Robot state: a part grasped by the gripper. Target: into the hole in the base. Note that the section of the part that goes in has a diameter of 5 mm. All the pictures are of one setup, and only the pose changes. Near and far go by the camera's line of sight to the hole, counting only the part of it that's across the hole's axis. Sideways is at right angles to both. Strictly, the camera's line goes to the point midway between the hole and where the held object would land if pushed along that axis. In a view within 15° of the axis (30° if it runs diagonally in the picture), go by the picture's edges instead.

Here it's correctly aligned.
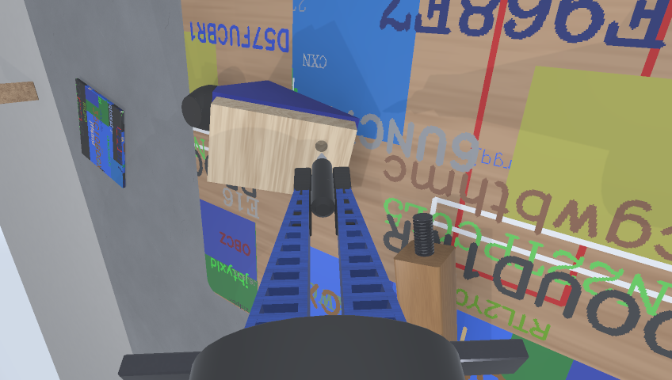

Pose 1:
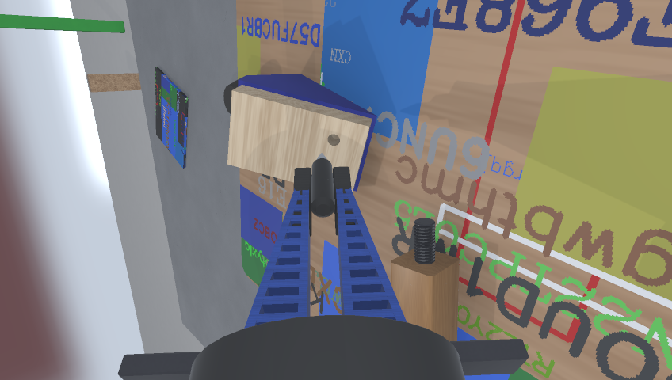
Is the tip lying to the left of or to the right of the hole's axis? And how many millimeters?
2.1 mm left
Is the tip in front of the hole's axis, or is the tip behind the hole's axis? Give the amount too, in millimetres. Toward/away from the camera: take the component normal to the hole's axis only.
4.2 mm behind
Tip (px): [321, 153]
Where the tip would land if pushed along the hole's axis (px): [326, 144]
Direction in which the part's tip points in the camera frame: [-0.04, -0.50, 0.87]
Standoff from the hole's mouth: 12.1 mm

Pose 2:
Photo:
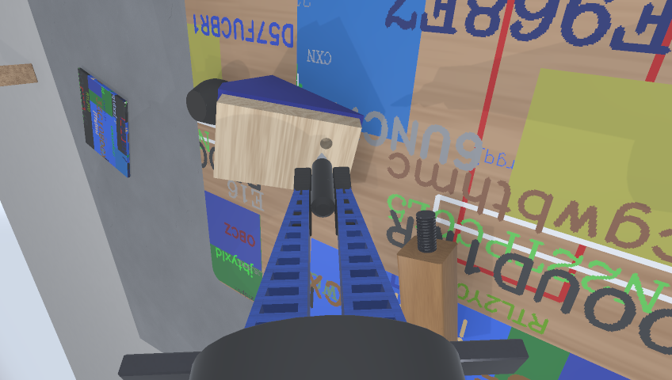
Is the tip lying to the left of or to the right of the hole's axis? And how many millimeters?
2.5 mm left
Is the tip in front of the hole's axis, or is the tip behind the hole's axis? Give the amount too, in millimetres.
0.2 mm in front
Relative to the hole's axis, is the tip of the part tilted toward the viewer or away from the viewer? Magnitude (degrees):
3° away
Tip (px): [321, 153]
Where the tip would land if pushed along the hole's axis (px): [321, 143]
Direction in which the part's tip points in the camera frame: [-0.04, -0.50, 0.87]
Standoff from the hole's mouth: 11.7 mm

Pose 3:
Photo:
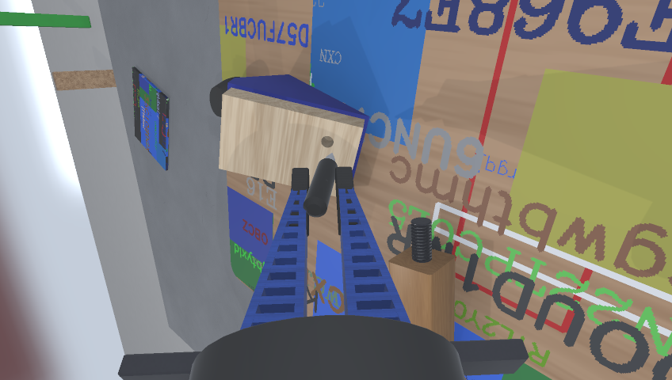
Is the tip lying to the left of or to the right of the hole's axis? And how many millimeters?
4.2 mm right
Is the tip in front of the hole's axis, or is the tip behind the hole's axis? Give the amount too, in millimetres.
0.5 mm behind
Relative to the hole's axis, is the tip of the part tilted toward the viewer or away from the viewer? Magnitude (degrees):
0°
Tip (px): [332, 153]
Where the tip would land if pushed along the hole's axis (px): [334, 145]
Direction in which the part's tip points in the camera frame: [0.12, -0.50, 0.86]
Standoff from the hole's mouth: 10.3 mm

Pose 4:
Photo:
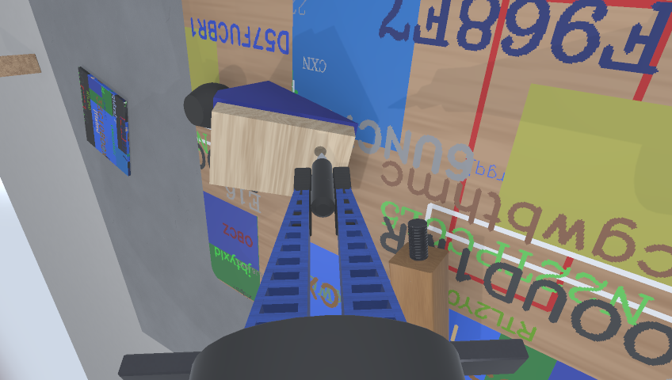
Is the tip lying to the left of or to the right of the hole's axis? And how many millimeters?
0.7 mm right
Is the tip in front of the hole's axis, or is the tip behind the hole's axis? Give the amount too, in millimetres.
5.1 mm in front
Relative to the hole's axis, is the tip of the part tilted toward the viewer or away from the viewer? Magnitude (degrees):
4° away
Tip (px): [321, 153]
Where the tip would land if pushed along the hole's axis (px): [321, 143]
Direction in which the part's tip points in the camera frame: [-0.04, -0.50, 0.87]
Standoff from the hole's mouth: 11.5 mm
